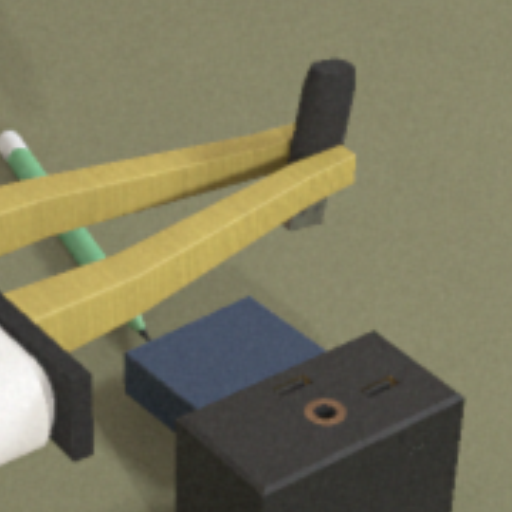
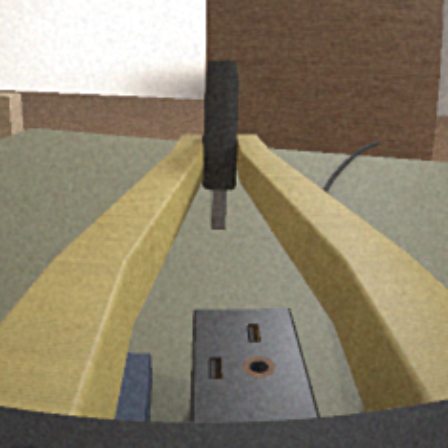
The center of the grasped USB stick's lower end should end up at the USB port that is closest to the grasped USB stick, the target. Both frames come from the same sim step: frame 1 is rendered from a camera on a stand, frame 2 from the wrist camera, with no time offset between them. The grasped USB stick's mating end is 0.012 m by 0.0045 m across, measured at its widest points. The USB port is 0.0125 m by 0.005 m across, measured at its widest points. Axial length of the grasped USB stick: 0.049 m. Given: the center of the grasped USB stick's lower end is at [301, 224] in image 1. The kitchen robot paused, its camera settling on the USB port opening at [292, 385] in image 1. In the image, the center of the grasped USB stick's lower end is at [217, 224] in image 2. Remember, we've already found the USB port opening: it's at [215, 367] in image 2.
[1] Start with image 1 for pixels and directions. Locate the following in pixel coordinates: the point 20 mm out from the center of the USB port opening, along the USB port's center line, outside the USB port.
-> [295, 331]
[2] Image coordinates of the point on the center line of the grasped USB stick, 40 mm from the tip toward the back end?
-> [327, 96]
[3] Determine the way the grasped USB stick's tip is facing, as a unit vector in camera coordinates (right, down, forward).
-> [-0.16, 0.84, 0.51]
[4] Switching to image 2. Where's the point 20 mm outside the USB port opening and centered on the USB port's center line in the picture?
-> [216, 324]
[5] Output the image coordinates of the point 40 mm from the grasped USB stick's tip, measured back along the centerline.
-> [221, 92]
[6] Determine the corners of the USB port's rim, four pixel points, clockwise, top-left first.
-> [208, 356], [221, 356], [222, 379], [208, 379]
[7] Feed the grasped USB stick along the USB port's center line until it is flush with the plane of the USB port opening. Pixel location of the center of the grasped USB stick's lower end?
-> [215, 367]
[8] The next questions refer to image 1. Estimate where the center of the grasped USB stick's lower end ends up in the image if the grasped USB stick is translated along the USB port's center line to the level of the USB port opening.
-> [292, 385]
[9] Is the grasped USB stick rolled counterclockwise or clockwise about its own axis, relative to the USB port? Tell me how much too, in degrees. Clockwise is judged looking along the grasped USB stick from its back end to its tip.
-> 0°
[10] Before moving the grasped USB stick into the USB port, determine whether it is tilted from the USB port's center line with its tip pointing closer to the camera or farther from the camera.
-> Closer
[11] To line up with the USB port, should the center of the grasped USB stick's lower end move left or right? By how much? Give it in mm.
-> Left, 0.1 mm
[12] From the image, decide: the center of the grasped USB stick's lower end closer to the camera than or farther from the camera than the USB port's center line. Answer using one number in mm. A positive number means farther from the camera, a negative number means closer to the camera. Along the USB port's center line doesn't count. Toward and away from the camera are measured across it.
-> 0.0
